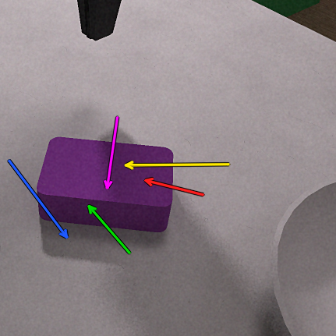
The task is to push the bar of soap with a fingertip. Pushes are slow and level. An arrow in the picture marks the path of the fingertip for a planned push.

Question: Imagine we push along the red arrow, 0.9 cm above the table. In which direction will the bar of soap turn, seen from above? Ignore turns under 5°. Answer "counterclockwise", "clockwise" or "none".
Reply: counterclockwise
